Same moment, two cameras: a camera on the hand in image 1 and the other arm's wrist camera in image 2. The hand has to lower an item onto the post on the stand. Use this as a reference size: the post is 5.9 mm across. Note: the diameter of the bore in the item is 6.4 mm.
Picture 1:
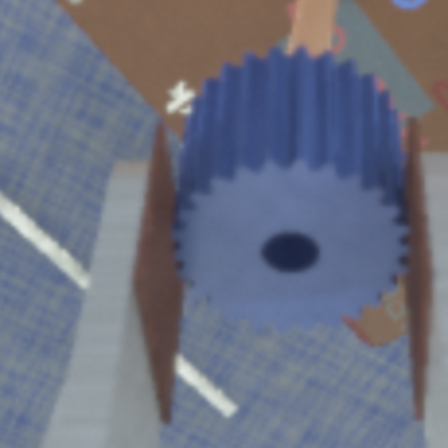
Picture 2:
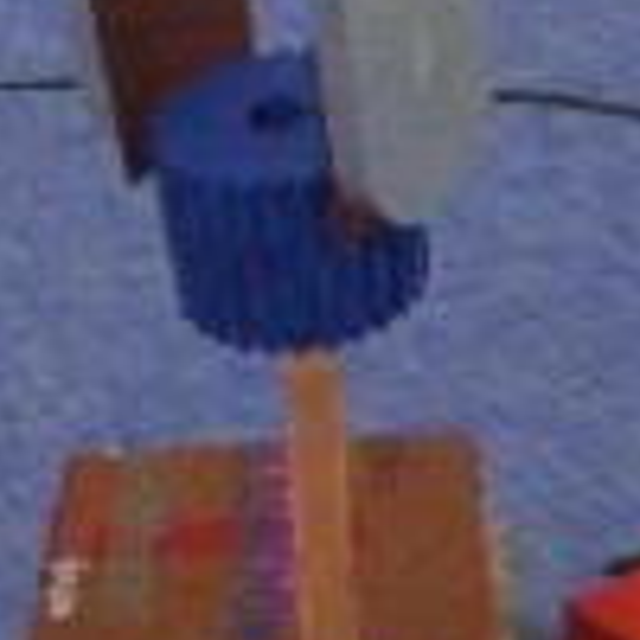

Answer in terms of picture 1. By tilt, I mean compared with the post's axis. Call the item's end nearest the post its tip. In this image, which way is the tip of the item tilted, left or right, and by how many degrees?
Left, 6 degrees

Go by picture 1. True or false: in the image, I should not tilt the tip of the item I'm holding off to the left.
True

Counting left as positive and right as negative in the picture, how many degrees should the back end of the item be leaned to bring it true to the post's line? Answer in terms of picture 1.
6°

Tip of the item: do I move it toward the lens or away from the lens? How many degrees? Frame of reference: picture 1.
Away from the lens, 11°
